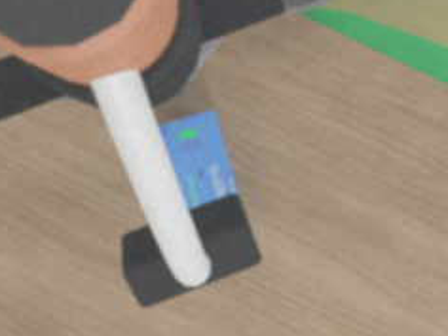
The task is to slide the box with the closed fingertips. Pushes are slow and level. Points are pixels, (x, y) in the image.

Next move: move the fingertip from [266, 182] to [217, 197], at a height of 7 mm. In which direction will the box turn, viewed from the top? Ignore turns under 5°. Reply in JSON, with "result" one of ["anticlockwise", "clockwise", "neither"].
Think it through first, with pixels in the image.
In the image, it goes mostly left.
The center of mass is at [201, 172].
The push's line passes below the center of mass.
Pushing left, below the center of mass, turns it clockwise.
Answer: {"result": "clockwise"}
